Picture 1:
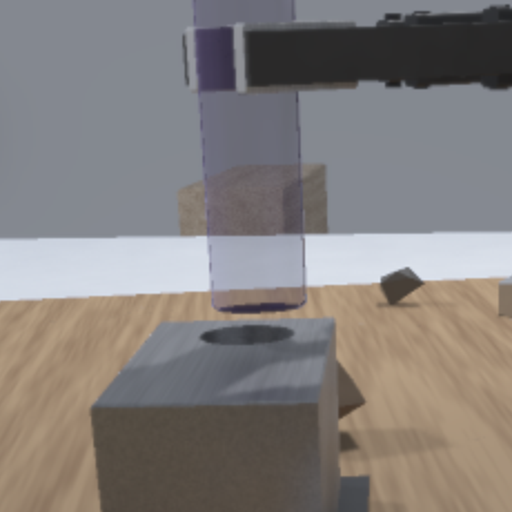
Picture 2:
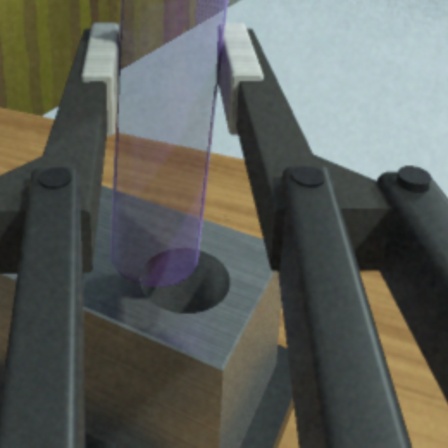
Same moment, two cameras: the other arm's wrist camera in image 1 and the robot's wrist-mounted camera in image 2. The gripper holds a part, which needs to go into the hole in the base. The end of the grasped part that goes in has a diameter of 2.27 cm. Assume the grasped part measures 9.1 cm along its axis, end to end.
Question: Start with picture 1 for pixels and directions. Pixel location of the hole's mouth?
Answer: (247, 334)
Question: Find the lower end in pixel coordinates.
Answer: (259, 308)
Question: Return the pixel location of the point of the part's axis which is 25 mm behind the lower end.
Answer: (254, 199)
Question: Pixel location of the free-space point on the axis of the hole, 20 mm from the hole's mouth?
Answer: (242, 251)
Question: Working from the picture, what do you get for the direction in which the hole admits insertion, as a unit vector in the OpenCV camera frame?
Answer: [0.04, 0.92, 0.39]
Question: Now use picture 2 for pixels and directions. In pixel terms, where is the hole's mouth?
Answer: (185, 278)
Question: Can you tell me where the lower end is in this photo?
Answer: (153, 256)
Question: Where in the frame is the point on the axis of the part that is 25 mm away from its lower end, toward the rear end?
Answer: (160, 176)
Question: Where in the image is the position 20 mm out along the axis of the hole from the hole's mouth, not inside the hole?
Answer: (186, 216)
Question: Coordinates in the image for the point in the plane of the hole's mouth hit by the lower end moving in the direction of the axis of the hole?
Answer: (153, 279)
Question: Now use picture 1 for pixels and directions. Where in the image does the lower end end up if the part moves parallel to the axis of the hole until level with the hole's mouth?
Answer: (261, 340)
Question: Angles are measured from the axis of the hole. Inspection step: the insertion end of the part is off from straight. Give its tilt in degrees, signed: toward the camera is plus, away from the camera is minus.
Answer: 3.9°
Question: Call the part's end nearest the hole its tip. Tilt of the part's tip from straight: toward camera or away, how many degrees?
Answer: Toward, 3.9°
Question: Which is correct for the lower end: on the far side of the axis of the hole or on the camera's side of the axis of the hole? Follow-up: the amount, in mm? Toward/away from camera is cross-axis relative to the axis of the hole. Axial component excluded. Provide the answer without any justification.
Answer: 7.4 mm to the camera's side
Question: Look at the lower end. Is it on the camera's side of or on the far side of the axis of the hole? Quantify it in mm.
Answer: 7.4 mm to the camera's side
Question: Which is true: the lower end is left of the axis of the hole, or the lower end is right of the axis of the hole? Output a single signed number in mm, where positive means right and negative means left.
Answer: 3.4
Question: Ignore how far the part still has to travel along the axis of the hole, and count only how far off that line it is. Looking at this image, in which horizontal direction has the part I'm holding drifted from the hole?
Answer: To the right.
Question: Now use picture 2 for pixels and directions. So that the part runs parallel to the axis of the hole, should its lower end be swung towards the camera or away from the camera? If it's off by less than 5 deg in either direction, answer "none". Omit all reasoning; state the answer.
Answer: none
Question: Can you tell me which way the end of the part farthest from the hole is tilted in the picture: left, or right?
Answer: Right
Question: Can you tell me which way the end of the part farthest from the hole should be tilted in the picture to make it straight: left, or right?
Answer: Left
